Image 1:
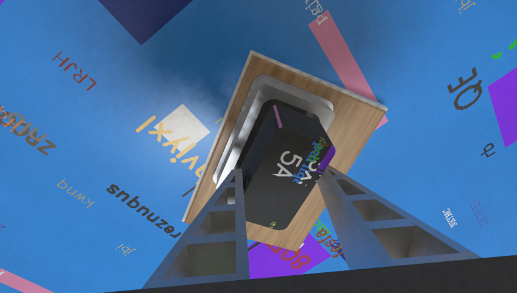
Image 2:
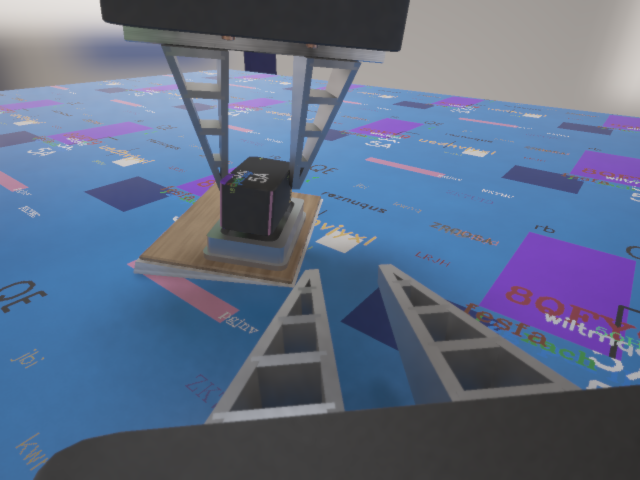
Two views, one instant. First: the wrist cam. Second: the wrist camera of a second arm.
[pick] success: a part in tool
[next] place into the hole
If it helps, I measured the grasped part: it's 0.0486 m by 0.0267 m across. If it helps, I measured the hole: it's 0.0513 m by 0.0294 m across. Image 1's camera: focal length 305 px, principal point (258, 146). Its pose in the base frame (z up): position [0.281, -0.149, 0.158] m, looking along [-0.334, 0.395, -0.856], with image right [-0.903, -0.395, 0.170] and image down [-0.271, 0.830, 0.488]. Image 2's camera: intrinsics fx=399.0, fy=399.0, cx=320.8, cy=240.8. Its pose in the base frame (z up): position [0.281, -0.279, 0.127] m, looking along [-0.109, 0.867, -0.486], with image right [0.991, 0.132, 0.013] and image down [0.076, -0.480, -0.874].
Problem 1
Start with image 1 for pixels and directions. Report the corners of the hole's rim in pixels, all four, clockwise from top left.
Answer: (267, 95), (324, 117), (277, 201), (225, 186)
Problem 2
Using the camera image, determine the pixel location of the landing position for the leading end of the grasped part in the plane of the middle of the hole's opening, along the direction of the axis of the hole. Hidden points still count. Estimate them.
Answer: (275, 154)
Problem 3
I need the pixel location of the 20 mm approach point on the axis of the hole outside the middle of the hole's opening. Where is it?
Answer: (279, 176)
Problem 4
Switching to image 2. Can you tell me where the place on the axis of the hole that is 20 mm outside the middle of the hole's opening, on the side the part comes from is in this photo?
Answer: (261, 181)
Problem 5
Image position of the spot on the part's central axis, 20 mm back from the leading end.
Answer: (260, 178)
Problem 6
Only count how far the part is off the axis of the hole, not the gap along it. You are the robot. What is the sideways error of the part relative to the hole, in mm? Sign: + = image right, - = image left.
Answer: -1.3 mm
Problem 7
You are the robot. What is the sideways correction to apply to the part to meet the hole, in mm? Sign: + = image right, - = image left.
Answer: +1.3 mm
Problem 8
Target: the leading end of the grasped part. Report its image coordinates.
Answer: (258, 213)
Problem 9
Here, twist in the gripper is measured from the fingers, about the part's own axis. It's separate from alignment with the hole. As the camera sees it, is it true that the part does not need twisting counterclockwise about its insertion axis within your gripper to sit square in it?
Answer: No
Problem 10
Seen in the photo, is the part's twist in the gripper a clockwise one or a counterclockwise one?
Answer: It's a clockwise twist.
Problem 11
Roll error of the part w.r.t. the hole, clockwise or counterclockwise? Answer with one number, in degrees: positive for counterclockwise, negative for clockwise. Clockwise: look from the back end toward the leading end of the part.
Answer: -1
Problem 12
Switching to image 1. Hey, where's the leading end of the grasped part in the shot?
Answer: (275, 155)
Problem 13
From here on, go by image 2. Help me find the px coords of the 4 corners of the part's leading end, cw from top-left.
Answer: (248, 194), (290, 201), (269, 237), (219, 228)
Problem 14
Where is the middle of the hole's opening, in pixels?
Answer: (260, 215)
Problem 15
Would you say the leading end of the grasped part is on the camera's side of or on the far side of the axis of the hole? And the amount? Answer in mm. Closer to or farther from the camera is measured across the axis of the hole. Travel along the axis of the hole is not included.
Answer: far side, 0.3 mm
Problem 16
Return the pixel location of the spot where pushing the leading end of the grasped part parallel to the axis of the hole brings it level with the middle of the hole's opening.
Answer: (258, 215)
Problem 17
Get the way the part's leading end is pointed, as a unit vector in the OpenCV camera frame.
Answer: [-0.12, 0.88, 0.46]
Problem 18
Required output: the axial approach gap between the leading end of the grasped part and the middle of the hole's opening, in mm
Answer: 1.1 mm
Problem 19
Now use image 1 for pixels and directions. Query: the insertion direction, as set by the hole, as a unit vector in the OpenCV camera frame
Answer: [-0.09, -0.46, 0.88]
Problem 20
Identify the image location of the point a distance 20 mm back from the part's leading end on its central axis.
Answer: (281, 179)
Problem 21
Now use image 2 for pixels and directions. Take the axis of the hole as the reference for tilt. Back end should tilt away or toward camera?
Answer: toward
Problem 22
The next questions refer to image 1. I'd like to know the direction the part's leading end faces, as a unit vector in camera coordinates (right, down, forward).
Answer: [-0.07, -0.49, 0.87]
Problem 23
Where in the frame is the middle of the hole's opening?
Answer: (272, 153)
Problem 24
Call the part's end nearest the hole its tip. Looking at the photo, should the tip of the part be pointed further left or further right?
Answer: It should be pointed further left.
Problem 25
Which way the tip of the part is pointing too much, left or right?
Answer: It points too much to the right.
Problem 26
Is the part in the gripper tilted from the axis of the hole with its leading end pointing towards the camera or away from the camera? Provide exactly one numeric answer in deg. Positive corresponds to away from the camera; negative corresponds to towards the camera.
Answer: -1
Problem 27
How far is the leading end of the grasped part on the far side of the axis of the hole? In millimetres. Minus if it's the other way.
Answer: +0.7
